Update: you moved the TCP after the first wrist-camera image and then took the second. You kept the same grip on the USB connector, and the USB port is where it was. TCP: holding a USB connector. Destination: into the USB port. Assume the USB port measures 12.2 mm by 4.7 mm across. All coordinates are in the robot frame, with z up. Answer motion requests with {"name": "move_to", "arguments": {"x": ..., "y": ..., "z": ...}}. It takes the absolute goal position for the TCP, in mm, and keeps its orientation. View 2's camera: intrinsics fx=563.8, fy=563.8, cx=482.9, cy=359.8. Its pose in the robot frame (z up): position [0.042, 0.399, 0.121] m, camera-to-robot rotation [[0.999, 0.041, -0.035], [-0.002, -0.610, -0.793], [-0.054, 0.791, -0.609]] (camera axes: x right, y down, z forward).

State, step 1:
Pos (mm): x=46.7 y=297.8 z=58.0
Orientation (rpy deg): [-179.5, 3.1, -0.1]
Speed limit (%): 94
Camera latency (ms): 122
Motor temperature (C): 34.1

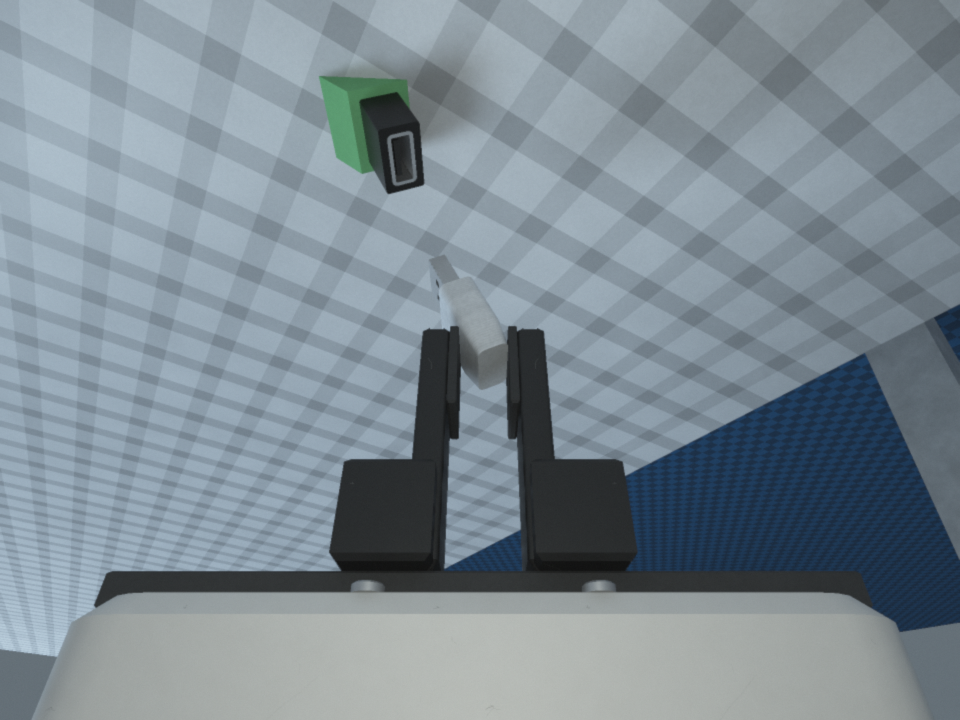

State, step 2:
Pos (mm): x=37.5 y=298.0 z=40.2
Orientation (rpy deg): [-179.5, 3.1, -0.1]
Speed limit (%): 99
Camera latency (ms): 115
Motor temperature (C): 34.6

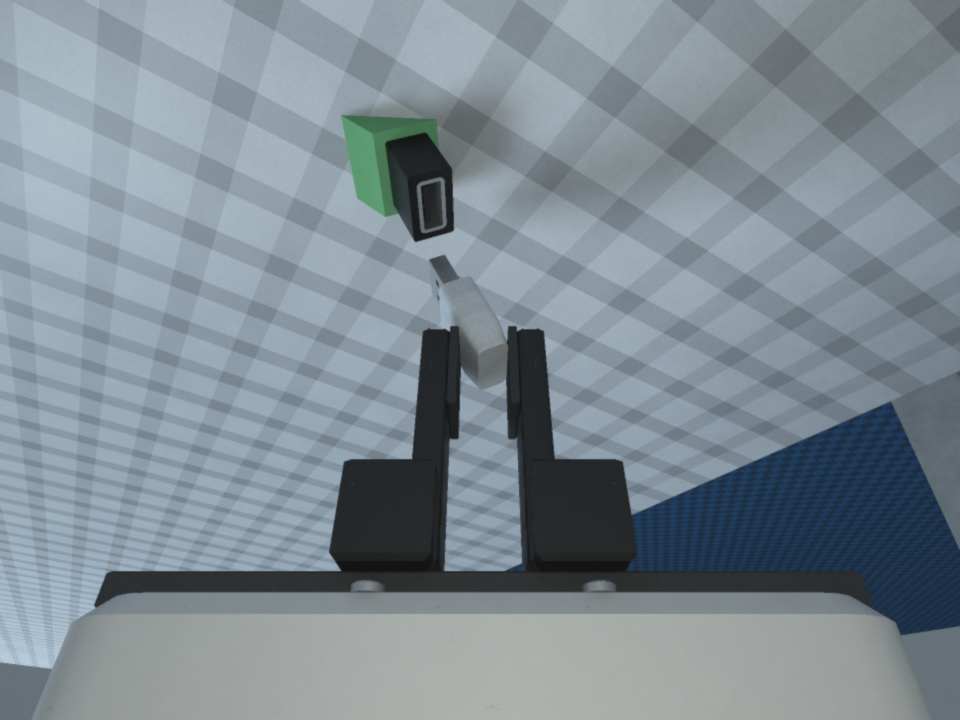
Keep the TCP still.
{"name": "move_to", "arguments": {"x": 37.5, "y": 298.0, "z": 40.2}}
